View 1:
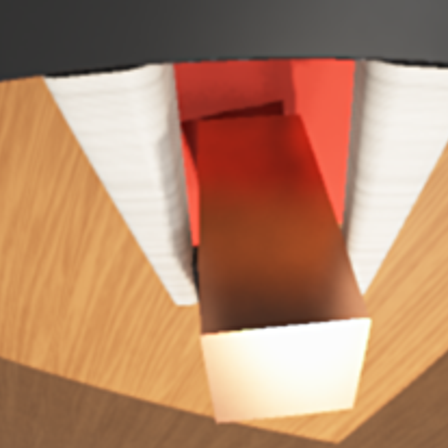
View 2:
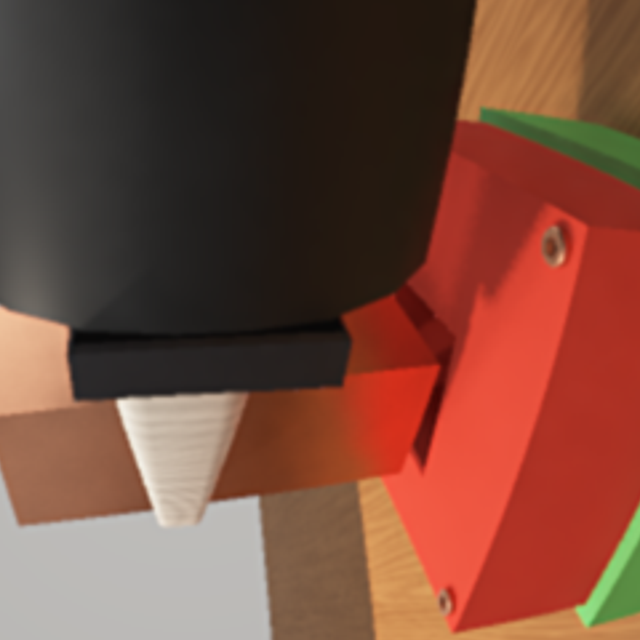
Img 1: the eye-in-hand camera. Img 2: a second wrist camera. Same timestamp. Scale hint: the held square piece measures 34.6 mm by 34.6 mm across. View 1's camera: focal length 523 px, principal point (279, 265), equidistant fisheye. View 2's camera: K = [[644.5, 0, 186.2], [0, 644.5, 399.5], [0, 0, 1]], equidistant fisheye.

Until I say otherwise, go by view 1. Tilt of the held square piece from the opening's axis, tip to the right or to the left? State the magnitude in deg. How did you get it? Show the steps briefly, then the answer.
Tip at (250, 160)
50 mm back along its center line: (266, 255)
If it were straight, that would be at (249, 258)
The difference has a component of 16.9 px to the right
At about 3.59 px/mm, that's 16.9 / 3.59 = 4.7 mm
Its rear end leans asin(4.7 / 50) = 5° that way, so its tip points to the left
Final answer: Left, 5 degrees
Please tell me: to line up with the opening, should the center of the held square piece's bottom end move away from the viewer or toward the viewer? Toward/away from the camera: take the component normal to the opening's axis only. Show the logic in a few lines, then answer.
View 1: tip at (250, 160), opening at (241, 156)
View 2: tip at (390, 373), opening at (409, 369)
Let g be the gap along the axis, d the offset away from view 1's camera, and s the offset to the right in view 1
s ≈ 3.5 mm
In view 1 it looks 1.5 mm out along the axis: 0.53 g + 0.85 d - 0.01 s = 1.5
In view 2 it looks 4.8 mm out along the axis: 0.92 g + 0.28 d - 0.27 s = 4.8
Solving: g = 7.0 mm, d = -2.6 mm
Final answer: Away
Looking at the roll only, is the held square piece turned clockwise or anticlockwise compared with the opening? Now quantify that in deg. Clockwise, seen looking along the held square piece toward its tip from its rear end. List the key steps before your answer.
Across its tip, its midline runs from (201, 164) to (299, 157)
Matched to the opening, that would run from (203, 172) to (298, 149)
So it's rolled about 11° clockwise
Final answer: Clockwise, 11 degrees
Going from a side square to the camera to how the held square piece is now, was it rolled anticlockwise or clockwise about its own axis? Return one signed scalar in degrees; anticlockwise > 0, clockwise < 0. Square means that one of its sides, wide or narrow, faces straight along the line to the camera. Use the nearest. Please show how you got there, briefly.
Across its tip, its midline runs from (201, 164) to (299, 157)
Square to the camera, that would run from (202, 168) to (299, 153)
So it's rolled about 6° clockwise
Final answer: -6
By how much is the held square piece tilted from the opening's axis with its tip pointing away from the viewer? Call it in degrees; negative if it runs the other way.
1
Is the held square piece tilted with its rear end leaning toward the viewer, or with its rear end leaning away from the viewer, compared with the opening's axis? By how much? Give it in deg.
Toward, 1 degree
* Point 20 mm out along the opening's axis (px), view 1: (239, 187)
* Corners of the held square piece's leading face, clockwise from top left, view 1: (197, 121), (300, 114), (298, 196), (206, 204)
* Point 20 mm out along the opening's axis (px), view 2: (334, 372)
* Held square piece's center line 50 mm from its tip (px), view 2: (186, 396)
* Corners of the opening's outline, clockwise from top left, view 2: (394, 273), (453, 339), (422, 471), (376, 391)
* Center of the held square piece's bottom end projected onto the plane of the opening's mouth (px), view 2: (416, 371)
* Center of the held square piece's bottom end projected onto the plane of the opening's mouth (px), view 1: (251, 150)
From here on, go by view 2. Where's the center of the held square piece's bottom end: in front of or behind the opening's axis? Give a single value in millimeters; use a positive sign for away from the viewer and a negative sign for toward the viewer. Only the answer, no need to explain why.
-4.3
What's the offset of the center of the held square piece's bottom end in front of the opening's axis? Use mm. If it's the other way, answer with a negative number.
4.3
